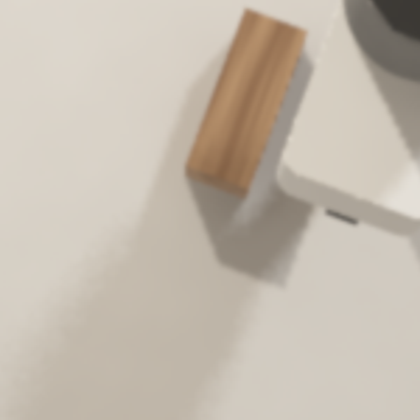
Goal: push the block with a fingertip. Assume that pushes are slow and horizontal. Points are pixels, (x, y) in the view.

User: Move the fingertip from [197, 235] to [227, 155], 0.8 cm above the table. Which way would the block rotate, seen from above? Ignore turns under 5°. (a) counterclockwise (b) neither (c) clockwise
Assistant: b
